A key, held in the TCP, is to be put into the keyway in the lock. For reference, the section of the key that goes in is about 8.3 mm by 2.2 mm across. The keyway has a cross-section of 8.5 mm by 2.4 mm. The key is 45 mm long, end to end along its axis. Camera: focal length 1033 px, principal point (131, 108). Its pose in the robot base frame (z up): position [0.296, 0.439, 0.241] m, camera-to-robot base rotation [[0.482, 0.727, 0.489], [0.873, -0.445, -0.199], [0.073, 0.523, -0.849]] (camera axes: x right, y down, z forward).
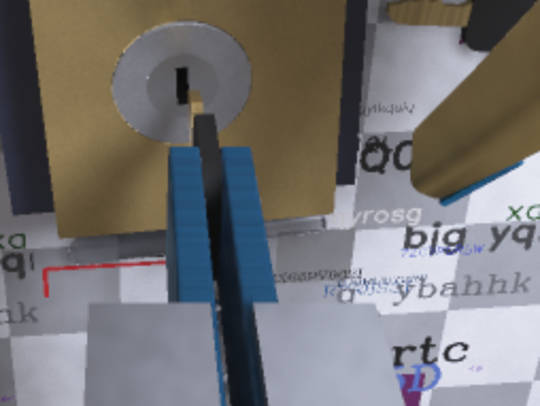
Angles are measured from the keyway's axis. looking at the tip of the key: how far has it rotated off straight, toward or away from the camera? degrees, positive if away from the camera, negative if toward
+3°
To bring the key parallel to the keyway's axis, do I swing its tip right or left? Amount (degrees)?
3° left
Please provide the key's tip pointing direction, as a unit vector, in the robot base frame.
[0.06, 0.04, -1.00]
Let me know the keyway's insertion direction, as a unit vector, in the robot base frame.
[0.00, 0.00, -1.00]
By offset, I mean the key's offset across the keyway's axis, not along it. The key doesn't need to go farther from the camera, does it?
Yes, it does.
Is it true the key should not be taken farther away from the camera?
No
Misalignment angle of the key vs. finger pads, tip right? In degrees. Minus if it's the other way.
0
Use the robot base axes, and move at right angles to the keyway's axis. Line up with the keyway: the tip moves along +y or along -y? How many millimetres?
2 mm -y
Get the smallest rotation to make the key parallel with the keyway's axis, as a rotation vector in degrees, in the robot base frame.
[-2, 4, 0]
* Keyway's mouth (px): (182, 86)
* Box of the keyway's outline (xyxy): [175, 66, 189, 105]
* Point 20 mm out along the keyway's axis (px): (195, 142)
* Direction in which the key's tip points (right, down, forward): [0.00, -0.49, 0.87]
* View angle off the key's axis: 29°
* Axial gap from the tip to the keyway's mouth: 7 mm
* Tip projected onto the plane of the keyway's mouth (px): (189, 78)
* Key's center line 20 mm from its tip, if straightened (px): (207, 155)
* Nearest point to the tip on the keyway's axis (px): (186, 104)
